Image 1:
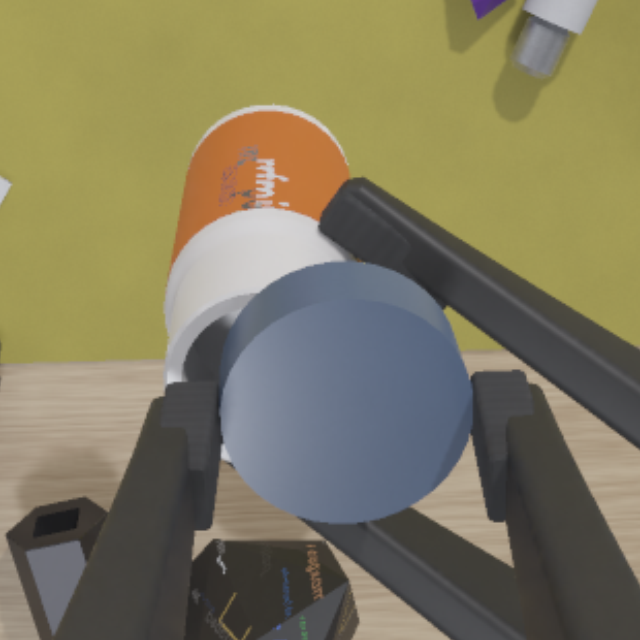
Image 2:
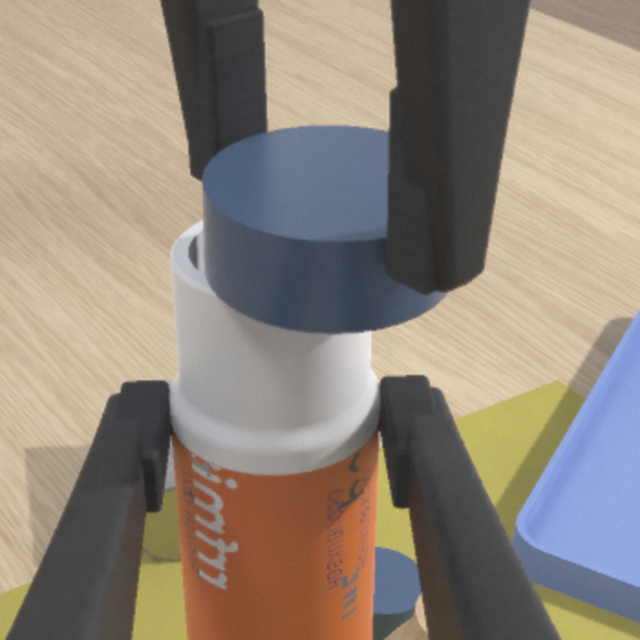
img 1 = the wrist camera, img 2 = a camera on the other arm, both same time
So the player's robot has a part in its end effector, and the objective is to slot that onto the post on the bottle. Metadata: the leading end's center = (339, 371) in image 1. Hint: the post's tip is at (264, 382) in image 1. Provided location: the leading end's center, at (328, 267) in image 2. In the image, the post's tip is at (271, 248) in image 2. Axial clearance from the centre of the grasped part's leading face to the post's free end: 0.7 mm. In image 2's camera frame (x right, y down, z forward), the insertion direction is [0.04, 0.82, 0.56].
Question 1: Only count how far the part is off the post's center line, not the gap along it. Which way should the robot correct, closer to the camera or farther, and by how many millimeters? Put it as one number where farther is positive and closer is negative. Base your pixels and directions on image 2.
+6.8 mm
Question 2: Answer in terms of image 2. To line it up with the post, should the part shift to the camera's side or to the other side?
the other side
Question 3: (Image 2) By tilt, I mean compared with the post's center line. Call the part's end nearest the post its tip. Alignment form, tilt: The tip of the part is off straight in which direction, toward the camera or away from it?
The tip is off straight by 2° away from the camera.
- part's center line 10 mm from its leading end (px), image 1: (345, 407)
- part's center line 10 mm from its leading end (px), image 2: (331, 195)
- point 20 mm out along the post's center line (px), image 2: (268, 100)
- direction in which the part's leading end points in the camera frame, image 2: [0.02, 0.81, 0.59]
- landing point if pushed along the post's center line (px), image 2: (328, 272)
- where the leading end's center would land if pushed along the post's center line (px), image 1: (339, 369)
